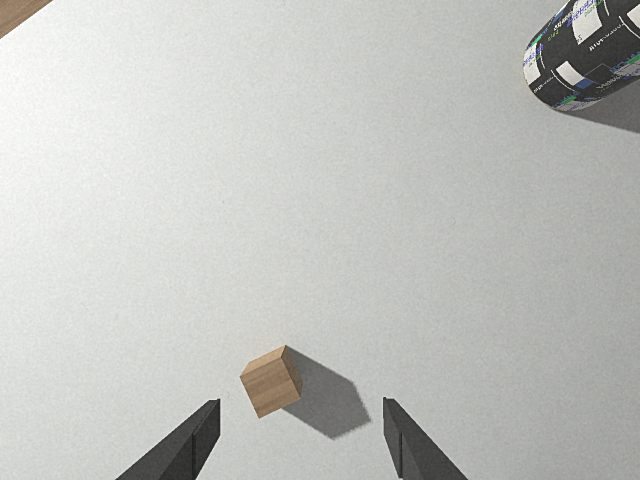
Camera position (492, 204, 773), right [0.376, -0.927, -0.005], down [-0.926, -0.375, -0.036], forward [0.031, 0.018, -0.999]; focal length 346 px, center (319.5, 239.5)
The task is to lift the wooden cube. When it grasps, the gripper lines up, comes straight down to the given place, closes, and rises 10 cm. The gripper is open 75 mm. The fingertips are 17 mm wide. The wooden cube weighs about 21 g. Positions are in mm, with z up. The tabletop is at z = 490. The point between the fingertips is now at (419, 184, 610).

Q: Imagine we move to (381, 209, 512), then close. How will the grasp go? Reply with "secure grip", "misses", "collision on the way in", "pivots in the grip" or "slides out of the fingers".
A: secure grip

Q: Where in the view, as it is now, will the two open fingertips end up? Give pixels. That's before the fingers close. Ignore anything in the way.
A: (210, 388) and (310, 387)
